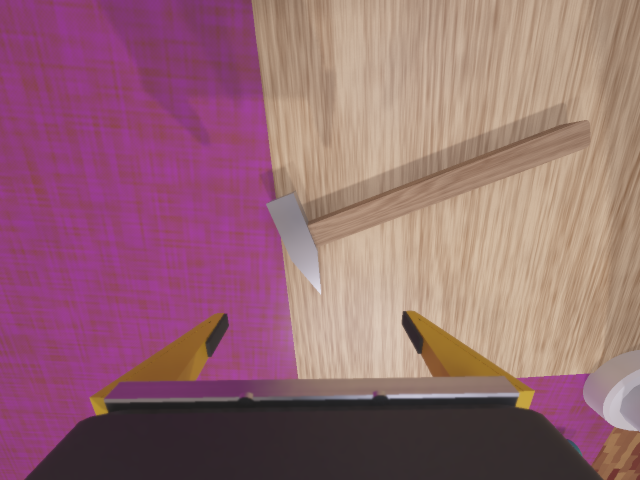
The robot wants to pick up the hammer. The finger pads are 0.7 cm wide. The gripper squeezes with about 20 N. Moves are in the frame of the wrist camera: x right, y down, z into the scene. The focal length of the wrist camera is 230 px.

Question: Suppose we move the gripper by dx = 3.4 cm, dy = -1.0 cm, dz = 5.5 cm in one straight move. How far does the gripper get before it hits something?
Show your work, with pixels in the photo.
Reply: Path of the gripper's tip: (315, 318) to (365, 278)
Height above the table: 10.0 cm to 4.5 cm
Nothing is in the way.
Answer: All the way

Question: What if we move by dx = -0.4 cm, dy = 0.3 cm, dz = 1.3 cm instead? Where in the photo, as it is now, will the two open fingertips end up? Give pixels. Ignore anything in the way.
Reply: (229, 316) and (384, 314)

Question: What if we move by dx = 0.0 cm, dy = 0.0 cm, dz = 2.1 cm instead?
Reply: (243, 306) and (388, 304)

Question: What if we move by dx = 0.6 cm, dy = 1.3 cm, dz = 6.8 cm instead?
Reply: (272, 305) and (378, 304)

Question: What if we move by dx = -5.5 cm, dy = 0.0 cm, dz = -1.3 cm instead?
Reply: (81, 330) and (279, 327)
